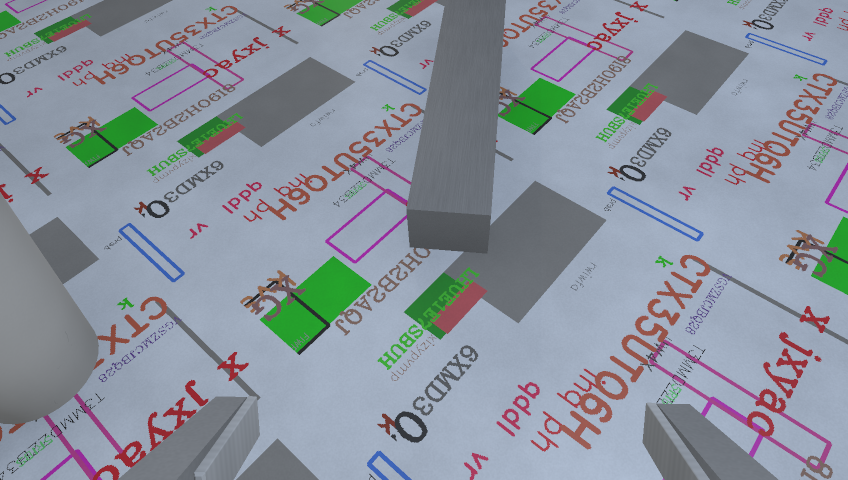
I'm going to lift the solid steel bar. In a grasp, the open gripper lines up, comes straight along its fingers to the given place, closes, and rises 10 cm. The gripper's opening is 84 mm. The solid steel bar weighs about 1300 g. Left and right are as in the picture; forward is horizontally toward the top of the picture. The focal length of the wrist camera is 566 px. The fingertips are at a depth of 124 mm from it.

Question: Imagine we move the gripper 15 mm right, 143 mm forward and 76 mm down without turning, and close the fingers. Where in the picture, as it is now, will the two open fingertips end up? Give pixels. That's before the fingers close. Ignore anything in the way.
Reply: [384, 180] and [560, 179]

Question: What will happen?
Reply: It swings in the fingers, since they grip too far from its center of mass.

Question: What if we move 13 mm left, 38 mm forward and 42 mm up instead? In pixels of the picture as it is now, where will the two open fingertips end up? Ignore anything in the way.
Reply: [173, 161] and [587, 160]

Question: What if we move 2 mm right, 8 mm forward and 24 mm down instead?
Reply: [294, 418] and [616, 423]
